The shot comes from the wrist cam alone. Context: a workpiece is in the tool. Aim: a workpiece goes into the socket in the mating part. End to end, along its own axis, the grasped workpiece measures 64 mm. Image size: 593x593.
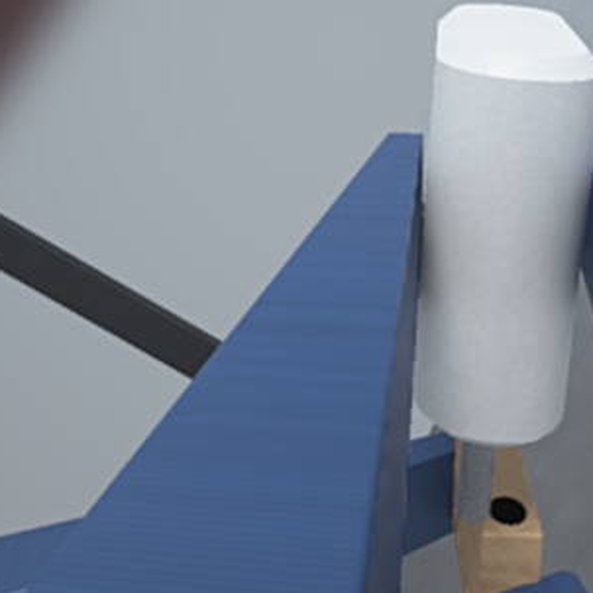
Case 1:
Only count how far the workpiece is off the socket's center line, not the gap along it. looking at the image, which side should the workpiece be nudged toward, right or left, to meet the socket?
right
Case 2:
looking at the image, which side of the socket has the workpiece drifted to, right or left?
left
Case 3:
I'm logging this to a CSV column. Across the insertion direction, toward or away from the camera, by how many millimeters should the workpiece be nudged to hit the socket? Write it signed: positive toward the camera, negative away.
-3.0
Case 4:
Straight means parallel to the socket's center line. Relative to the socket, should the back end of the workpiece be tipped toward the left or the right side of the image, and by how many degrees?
Toward the left side, 2.9 degrees
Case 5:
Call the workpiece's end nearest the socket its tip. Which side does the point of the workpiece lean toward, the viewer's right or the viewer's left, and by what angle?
The viewer's left, 2.9°
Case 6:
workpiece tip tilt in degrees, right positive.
-2.9
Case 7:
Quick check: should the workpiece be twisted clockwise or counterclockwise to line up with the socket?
counterclockwise
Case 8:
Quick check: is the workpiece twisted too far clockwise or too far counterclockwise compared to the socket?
clockwise
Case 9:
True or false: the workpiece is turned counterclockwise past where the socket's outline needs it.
False
